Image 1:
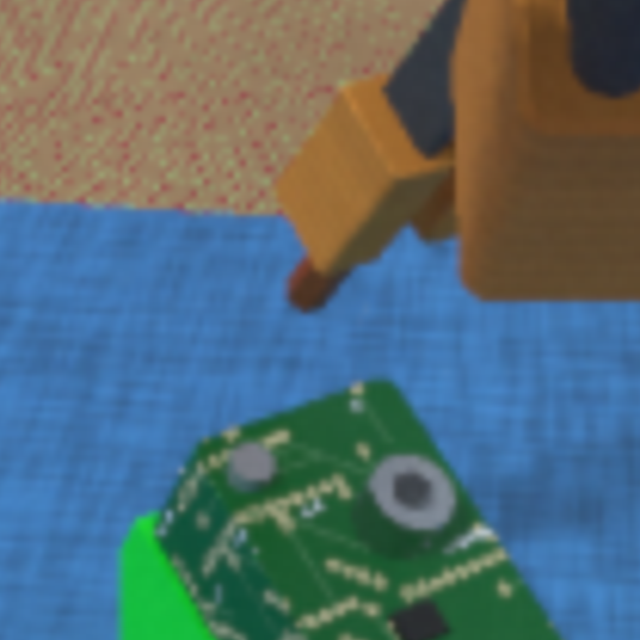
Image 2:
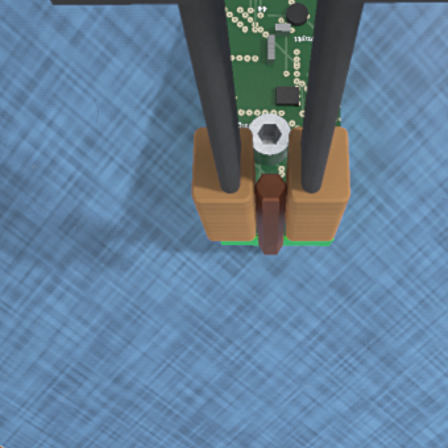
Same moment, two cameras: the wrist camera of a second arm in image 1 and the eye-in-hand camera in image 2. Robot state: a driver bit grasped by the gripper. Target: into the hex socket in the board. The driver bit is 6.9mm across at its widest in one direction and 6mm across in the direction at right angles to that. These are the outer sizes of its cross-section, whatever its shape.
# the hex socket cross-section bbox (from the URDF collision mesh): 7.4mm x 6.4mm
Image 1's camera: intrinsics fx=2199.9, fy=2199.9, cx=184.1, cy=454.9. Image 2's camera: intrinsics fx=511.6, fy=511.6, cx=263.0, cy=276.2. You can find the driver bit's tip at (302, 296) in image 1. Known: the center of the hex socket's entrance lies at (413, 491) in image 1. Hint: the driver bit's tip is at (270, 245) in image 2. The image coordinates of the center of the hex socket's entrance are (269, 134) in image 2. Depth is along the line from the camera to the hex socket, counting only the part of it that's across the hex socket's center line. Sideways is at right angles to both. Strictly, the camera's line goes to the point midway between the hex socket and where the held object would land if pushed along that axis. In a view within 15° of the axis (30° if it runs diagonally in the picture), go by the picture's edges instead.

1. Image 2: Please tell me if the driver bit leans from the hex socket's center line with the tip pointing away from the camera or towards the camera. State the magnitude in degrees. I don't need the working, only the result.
5° towards

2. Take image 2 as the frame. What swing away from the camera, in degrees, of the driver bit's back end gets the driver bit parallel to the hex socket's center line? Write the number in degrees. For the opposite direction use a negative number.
-5

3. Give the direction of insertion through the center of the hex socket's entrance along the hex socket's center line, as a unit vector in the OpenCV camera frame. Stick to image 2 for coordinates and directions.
[-0.03, 0.14, 0.99]

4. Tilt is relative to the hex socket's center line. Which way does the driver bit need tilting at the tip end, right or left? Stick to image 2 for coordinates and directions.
Left

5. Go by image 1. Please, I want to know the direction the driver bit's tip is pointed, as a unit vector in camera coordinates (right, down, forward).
[-0.35, 0.45, 0.82]

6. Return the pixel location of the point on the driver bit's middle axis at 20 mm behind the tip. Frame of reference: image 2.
(270, 220)

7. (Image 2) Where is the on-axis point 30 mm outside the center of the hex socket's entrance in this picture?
(274, 81)

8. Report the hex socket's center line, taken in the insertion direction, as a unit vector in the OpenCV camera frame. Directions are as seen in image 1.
[-0.27, 0.52, 0.81]

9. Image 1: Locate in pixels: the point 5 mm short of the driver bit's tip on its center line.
(316, 278)

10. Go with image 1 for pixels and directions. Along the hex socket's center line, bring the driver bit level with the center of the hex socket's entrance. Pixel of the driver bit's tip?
(295, 309)

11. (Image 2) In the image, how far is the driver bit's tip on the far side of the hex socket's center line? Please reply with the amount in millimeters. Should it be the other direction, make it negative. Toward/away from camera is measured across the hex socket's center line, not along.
-33.5

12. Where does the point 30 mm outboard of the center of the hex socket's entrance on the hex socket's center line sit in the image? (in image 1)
(493, 377)

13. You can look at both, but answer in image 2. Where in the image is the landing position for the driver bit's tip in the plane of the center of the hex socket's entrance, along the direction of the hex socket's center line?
(270, 247)

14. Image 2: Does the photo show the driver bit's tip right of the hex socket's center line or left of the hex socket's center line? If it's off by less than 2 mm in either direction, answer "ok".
right

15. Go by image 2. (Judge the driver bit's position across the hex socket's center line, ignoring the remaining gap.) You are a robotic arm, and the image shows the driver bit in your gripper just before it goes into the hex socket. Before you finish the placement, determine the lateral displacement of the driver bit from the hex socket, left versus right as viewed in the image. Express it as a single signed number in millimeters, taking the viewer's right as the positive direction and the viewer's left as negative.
+4.6 mm
